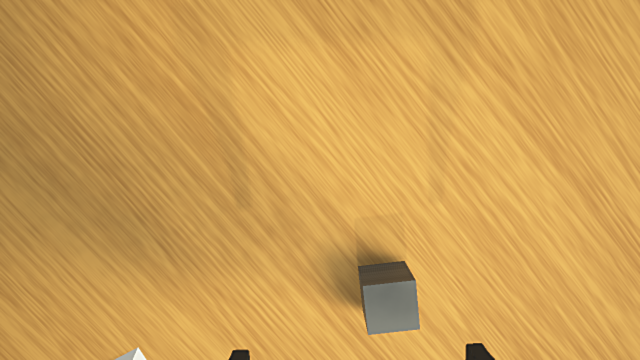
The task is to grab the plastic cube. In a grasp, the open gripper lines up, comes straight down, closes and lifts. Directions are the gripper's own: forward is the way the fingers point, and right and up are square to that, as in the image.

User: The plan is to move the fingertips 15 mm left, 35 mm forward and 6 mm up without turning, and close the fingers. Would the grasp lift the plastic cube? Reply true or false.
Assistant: false
